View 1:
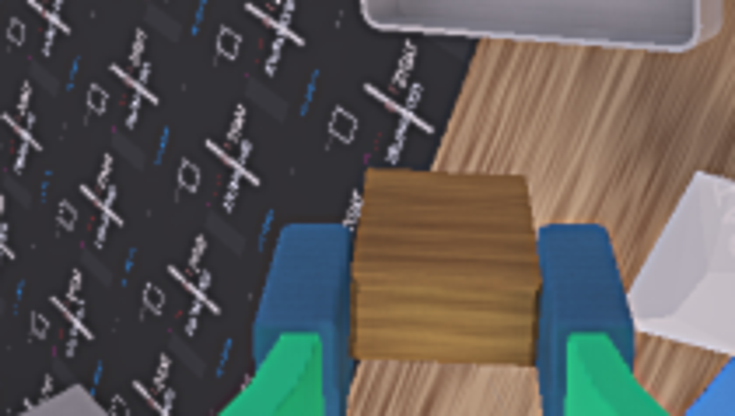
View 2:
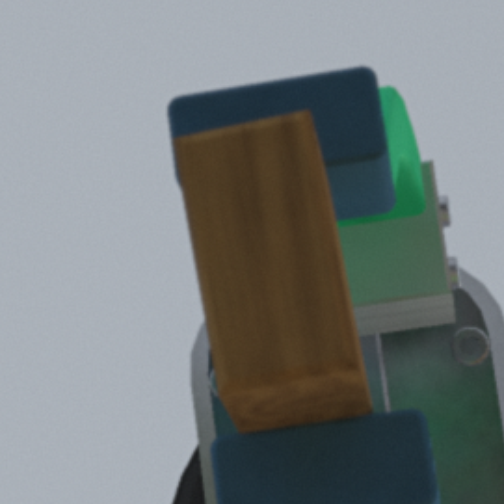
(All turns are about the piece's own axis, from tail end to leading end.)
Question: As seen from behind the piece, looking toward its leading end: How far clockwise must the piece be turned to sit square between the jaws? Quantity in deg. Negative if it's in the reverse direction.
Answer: -3
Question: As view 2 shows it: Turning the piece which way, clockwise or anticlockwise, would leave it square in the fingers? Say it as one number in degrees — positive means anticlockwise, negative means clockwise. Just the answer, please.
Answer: -3
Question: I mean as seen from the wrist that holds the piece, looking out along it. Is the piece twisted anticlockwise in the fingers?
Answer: no
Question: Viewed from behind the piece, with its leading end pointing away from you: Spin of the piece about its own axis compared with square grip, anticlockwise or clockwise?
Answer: clockwise
